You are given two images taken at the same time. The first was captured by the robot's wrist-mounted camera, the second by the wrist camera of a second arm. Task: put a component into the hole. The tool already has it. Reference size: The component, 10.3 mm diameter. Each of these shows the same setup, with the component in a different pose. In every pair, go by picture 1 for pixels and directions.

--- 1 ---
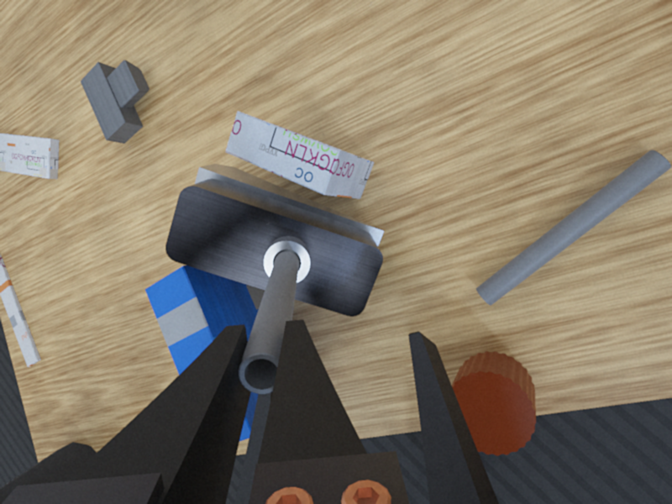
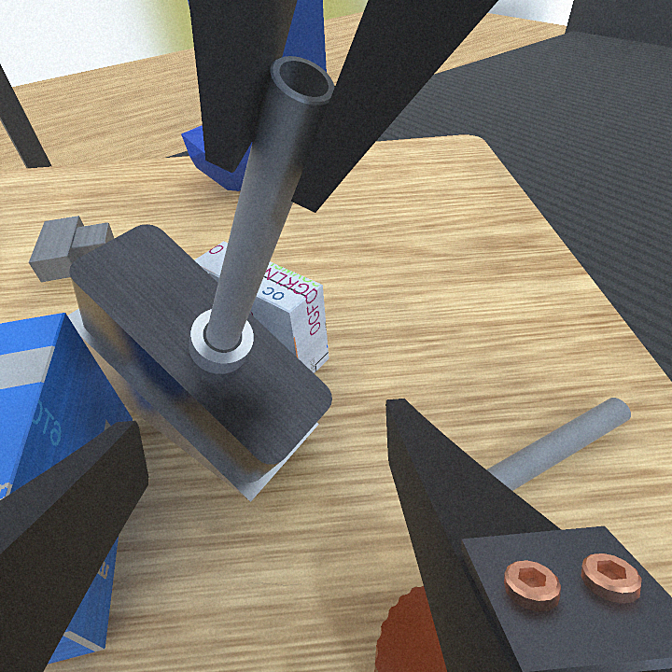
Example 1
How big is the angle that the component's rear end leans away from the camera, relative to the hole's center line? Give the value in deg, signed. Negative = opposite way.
0
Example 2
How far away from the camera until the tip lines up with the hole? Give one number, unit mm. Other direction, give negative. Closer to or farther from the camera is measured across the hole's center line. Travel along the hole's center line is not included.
0.0
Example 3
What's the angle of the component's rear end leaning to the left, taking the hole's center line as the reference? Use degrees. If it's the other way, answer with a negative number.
0
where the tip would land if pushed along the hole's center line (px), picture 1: (287,263)
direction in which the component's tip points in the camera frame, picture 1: [-0.05, -0.25, 0.97]
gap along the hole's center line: 0.1 mm

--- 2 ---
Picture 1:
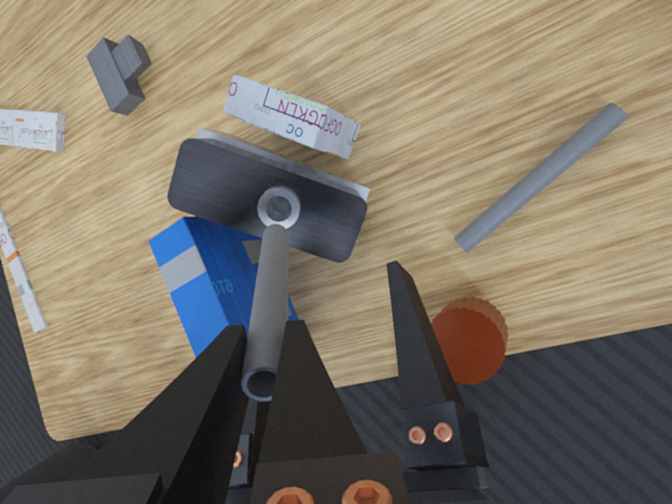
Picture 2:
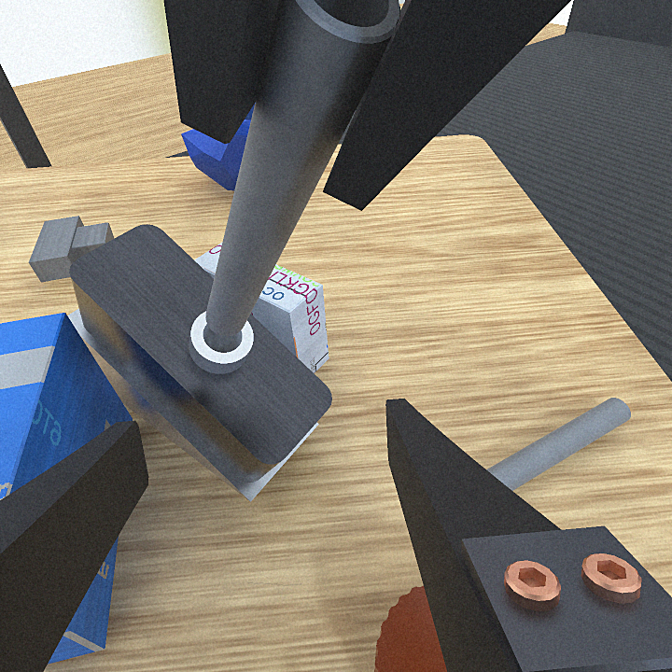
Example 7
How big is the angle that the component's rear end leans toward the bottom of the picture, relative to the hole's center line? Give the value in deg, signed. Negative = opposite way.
10
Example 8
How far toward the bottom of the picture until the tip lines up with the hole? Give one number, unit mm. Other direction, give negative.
-7.1
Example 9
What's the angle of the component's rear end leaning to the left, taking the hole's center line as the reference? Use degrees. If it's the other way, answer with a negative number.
-3
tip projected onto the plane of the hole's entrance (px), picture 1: (280,224)
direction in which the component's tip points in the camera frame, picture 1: [-0.10, -0.41, 0.91]
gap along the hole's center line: 24.2 mm

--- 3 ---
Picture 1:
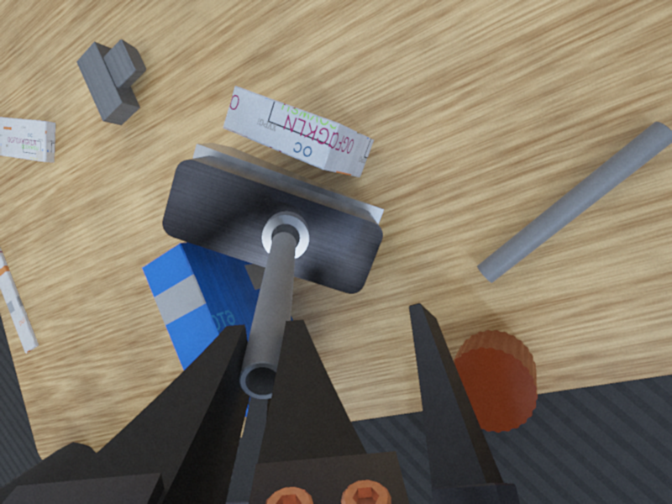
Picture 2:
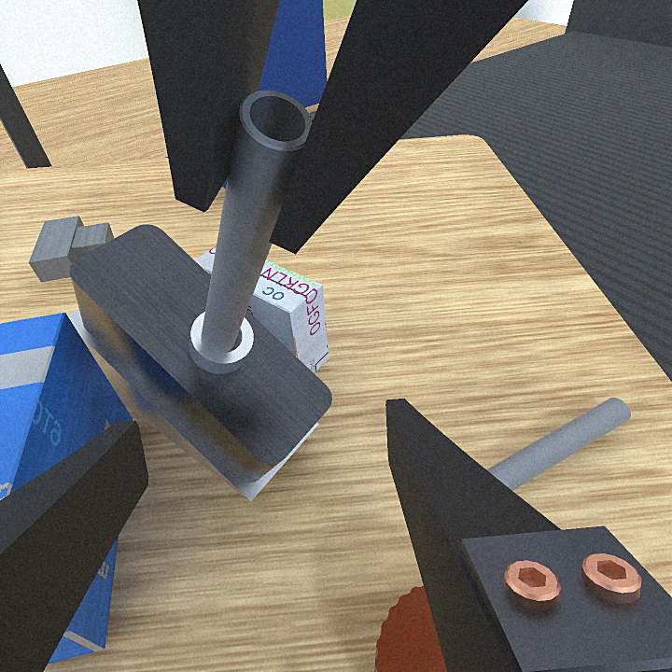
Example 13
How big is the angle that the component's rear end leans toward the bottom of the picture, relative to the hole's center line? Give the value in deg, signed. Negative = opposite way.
6
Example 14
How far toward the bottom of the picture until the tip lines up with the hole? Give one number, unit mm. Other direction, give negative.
-2.2
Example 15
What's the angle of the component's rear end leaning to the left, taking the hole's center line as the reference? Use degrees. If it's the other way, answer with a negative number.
-1
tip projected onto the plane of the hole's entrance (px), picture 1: (284,243)
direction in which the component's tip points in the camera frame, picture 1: [-0.06, -0.36, 0.93]
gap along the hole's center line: 1.1 mm
